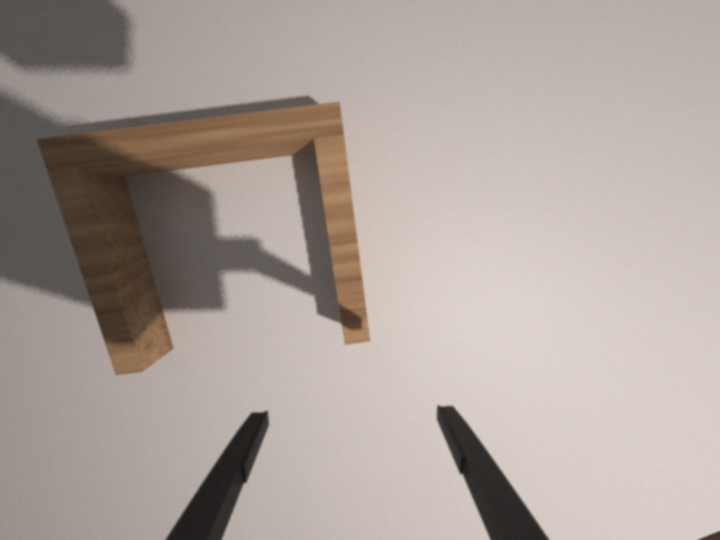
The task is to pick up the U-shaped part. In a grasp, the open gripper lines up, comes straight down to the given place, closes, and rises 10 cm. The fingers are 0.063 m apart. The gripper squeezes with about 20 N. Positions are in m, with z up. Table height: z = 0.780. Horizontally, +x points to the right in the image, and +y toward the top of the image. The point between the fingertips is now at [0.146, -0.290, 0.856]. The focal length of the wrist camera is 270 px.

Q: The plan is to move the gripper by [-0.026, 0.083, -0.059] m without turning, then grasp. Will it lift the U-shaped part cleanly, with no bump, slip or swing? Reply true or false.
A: true

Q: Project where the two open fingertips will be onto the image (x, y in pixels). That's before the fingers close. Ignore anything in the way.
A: [241, 198] and [361, 197]
